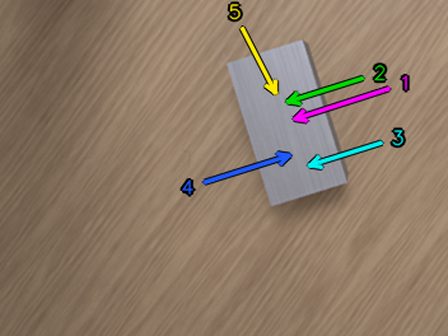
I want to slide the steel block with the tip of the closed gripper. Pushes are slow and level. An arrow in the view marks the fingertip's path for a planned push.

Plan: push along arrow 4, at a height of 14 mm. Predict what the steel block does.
It slides, and turns counterclockwise by about 25° (seen from above).

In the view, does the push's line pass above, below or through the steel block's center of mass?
Below it

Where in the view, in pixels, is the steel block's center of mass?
(290, 120)

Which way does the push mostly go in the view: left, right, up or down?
right

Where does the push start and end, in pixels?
From (205, 182) to (289, 155)
